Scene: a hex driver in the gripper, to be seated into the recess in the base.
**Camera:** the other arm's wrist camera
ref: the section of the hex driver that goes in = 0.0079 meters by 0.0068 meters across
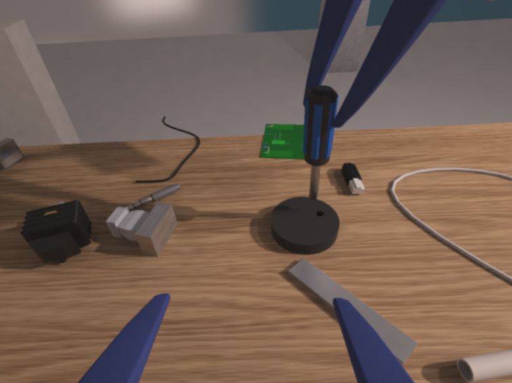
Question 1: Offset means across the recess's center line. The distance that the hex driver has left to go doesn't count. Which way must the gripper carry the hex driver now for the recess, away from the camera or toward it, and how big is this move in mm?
Toward the camera, 4.1 mm.
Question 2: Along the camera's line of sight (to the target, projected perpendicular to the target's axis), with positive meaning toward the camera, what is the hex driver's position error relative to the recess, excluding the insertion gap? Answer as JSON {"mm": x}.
{"mm": -4.1}
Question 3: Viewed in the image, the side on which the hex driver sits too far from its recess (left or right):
Left
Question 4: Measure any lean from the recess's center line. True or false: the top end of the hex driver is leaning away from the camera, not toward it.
False
